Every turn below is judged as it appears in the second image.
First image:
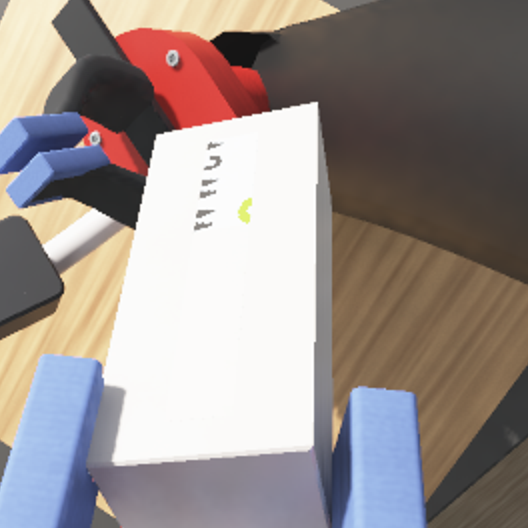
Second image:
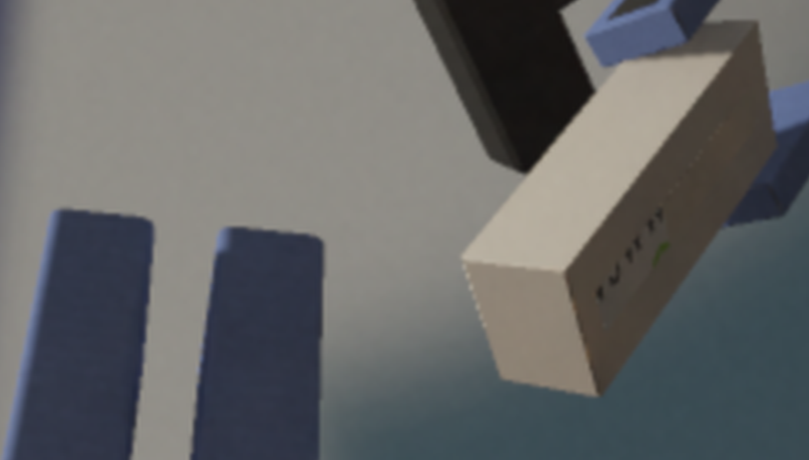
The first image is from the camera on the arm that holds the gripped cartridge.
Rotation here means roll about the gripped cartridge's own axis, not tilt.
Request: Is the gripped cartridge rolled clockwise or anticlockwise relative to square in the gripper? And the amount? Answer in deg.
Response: clockwise, 17 degrees

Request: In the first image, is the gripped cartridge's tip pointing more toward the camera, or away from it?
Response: away
